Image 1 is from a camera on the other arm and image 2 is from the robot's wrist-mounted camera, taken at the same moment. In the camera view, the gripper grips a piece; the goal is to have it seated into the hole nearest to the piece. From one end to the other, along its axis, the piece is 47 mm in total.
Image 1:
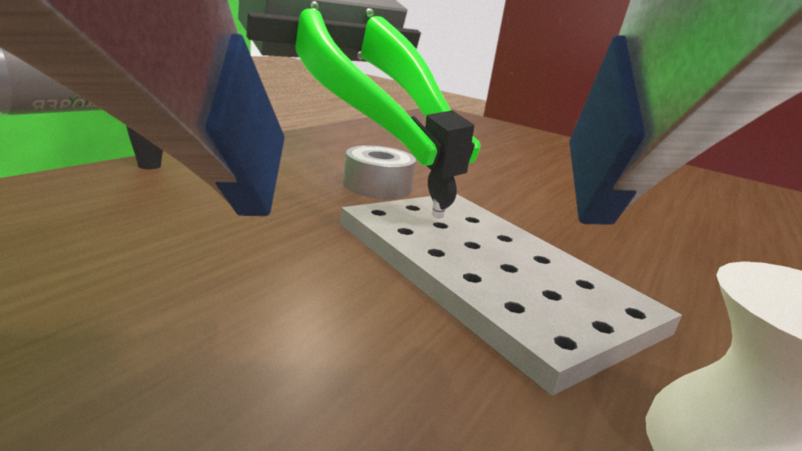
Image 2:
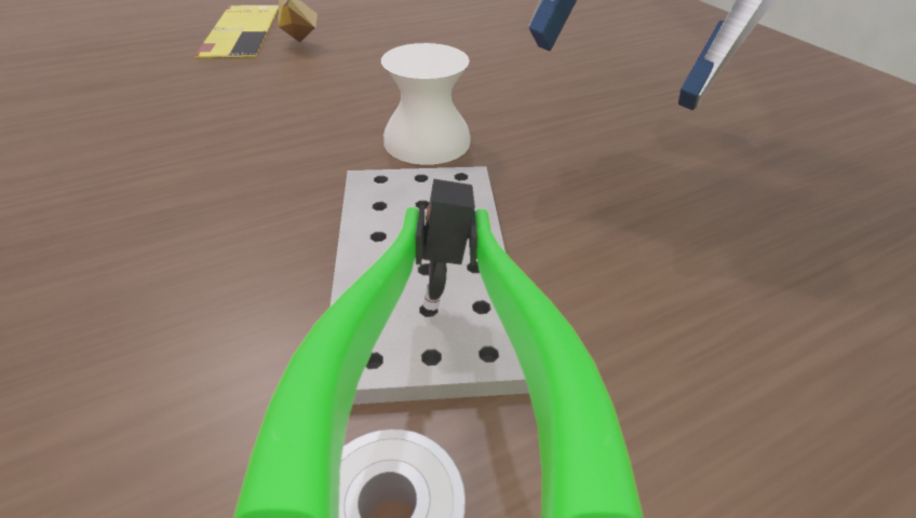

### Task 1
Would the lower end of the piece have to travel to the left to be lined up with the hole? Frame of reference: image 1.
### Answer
No
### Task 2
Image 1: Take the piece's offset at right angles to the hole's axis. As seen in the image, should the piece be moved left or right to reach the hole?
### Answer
Right
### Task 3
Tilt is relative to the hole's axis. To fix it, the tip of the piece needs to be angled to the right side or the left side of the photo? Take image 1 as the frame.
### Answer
It needs to be angled to the left side.
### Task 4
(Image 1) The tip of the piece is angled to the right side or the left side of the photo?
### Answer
It is angled to the right side.
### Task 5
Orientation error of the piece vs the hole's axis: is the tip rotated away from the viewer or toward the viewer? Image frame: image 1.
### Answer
Away
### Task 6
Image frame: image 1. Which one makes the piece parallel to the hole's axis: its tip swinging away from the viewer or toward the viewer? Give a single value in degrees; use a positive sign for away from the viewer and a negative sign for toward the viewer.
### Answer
-12.9
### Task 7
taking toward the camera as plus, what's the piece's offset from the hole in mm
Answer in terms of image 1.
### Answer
-0.8 mm
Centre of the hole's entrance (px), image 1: (440, 225)
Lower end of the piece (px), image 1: (438, 214)
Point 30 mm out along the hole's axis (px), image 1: (451, 163)
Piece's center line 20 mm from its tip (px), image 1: (442, 177)
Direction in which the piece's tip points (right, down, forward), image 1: [-0.06, 0.81, 0.59]
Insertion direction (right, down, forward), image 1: [-0.13, 0.91, 0.39]
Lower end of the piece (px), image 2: (430, 305)
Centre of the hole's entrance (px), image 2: (428, 309)
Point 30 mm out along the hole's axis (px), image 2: (427, 251)
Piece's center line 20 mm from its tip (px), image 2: (439, 261)
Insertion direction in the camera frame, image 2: [-0.02, 0.73, 0.68]
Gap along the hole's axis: 4.7 mm
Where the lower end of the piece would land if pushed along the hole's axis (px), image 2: (431, 313)
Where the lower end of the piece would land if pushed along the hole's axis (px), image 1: (436, 224)
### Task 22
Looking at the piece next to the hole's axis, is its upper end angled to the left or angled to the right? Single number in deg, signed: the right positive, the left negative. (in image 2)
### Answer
10.0
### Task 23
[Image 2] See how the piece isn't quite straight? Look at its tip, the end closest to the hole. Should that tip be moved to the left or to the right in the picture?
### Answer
Right
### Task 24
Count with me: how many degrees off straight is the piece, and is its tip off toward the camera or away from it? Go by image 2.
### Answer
8.5 degrees, toward the camera.
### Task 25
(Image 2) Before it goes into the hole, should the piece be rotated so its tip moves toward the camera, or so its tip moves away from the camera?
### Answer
It should be rotated so its tip moves away from the camera.
